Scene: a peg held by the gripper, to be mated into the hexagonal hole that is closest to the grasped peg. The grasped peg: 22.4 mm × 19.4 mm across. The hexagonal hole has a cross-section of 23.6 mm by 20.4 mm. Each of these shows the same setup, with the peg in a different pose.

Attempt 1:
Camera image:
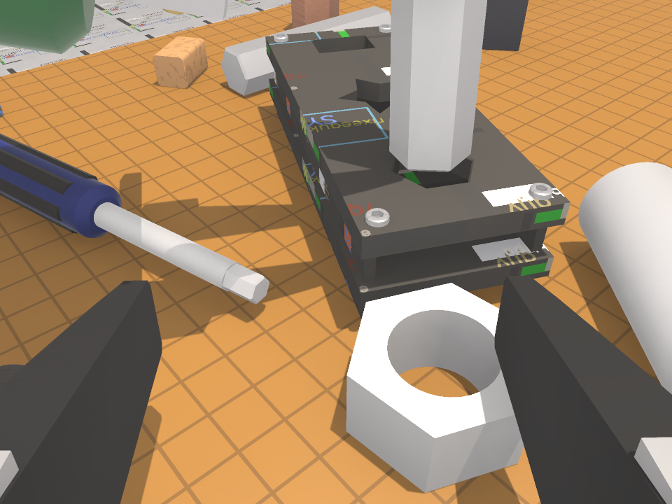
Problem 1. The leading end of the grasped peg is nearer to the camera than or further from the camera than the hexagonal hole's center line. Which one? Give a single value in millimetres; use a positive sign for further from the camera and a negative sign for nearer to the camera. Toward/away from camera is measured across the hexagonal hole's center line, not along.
2.1
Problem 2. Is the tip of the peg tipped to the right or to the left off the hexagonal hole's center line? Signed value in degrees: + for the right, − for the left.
3
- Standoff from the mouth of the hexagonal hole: 1.6 mm

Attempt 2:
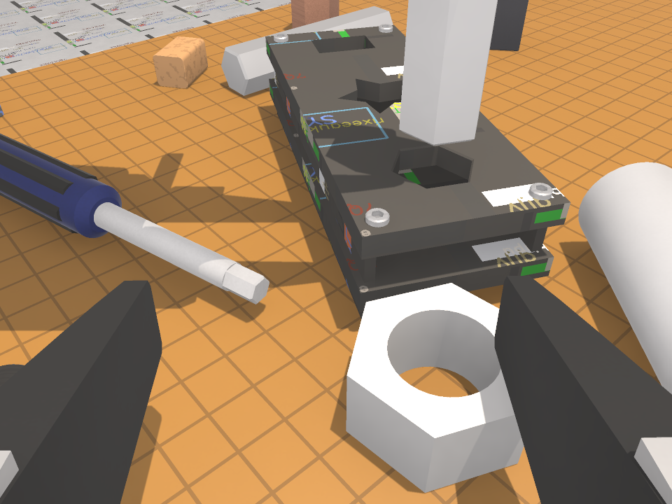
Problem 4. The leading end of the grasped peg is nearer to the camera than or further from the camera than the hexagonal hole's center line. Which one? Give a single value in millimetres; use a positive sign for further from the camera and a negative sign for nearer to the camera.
0.2
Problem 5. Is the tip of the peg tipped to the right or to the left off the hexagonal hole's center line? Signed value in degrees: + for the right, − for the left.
0
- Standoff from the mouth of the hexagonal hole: 11.3 mm

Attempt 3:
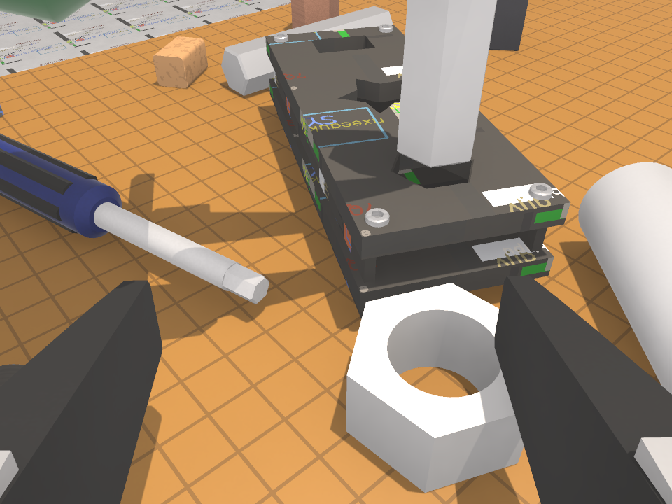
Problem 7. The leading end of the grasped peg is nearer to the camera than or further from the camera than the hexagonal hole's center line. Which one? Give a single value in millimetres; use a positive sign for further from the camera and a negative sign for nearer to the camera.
-0.3
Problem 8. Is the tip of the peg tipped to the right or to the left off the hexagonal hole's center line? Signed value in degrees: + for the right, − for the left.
0
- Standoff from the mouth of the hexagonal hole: 5.2 mm

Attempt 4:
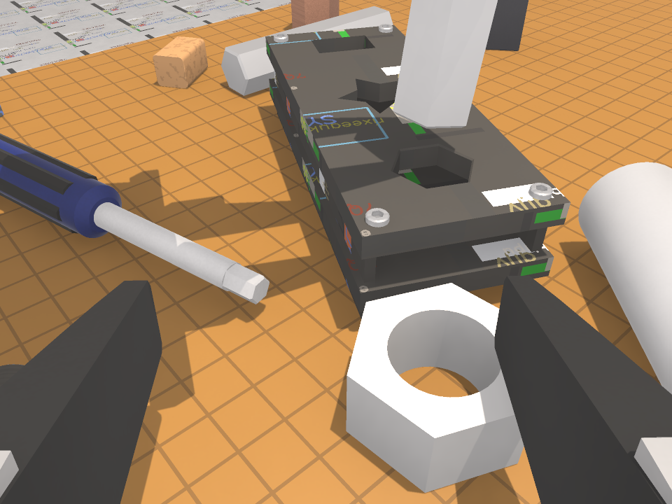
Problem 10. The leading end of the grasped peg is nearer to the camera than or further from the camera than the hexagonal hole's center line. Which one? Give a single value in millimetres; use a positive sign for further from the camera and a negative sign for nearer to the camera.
4.6
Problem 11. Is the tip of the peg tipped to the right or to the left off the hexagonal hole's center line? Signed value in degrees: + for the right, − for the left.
-5
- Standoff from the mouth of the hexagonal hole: 12.9 mm

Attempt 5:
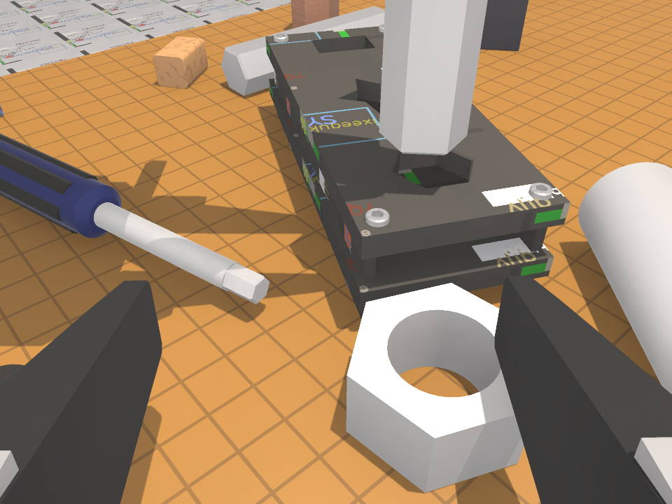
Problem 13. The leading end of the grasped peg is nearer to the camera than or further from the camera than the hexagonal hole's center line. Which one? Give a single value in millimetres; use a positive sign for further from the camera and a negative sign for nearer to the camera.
-6.4
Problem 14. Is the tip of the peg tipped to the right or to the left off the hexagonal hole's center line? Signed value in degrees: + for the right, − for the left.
0
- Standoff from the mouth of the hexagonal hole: 11.6 mm

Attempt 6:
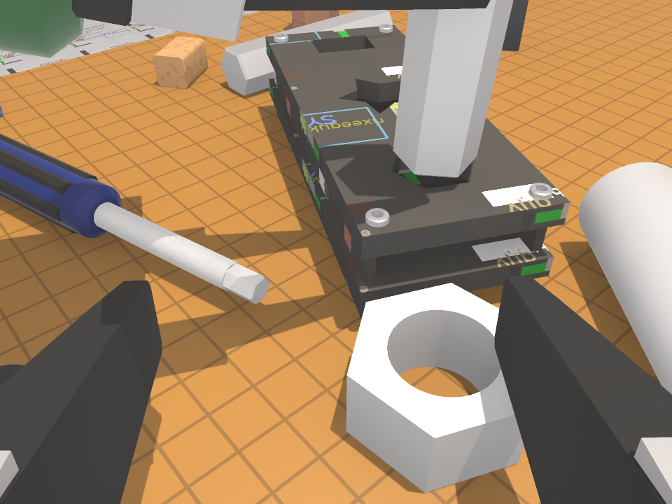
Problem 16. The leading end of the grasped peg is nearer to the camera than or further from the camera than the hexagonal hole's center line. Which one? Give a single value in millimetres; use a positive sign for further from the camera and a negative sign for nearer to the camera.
-2.8
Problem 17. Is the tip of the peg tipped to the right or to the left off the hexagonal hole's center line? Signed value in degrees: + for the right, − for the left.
-3
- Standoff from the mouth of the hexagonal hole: 4.3 mm

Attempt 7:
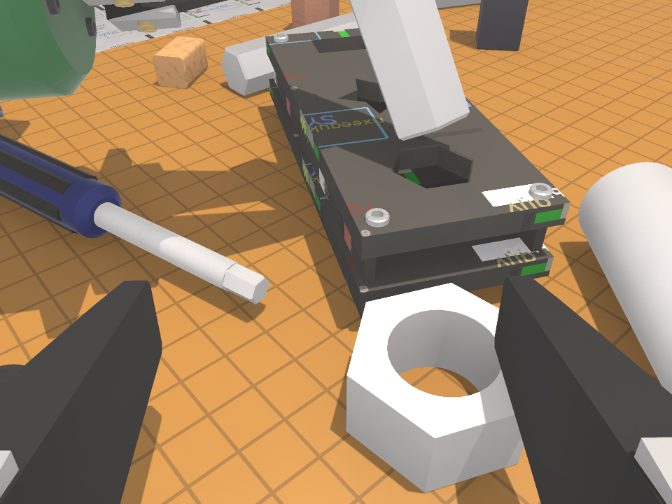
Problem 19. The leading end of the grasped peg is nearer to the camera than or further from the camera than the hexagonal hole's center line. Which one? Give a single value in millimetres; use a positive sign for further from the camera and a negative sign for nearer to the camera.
3.1
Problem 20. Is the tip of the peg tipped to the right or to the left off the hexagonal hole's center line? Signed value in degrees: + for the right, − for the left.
25
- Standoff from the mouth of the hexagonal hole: 9.9 mm

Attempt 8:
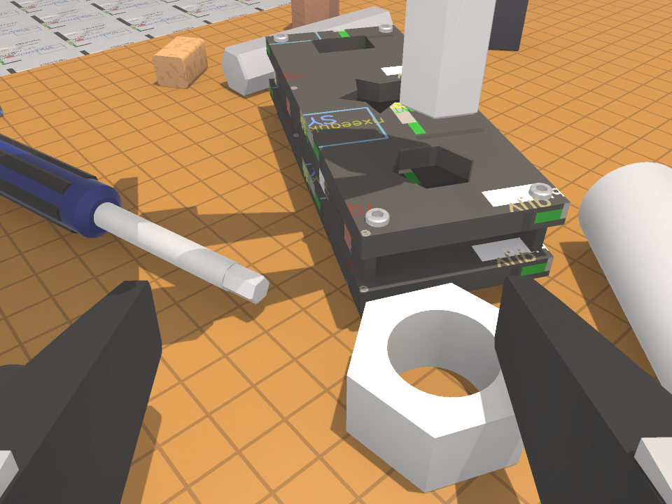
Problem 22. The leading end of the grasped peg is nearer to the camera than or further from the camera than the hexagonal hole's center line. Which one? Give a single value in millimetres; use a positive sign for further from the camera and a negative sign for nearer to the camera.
0.0
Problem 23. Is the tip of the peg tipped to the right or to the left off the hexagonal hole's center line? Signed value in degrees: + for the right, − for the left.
0
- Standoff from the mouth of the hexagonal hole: 18.7 mm
